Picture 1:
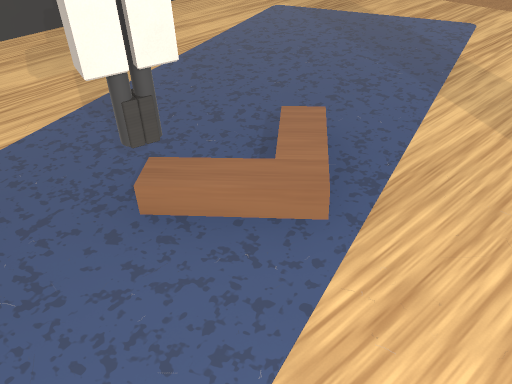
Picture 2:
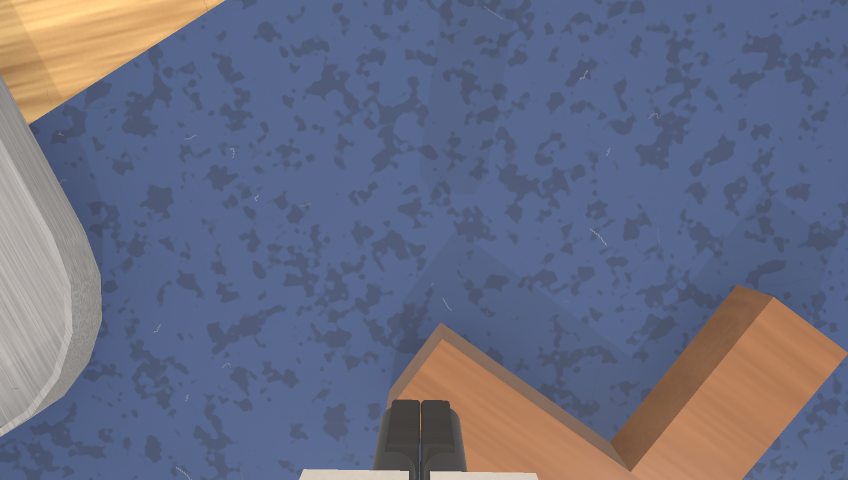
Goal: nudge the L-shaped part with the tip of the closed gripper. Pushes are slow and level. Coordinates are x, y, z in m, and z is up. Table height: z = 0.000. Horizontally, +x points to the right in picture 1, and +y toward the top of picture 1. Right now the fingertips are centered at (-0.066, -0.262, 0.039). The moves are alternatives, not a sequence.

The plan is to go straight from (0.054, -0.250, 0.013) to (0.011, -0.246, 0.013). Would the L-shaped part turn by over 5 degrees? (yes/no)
no

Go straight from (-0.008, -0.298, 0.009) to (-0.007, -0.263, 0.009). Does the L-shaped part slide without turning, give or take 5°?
Yes.

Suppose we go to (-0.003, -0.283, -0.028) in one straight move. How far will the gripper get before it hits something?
About 0.030 m

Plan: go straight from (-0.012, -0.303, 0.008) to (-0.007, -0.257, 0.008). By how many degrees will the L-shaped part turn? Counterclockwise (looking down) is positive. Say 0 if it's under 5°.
0

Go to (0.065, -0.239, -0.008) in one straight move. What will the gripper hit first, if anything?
The L-shaped part
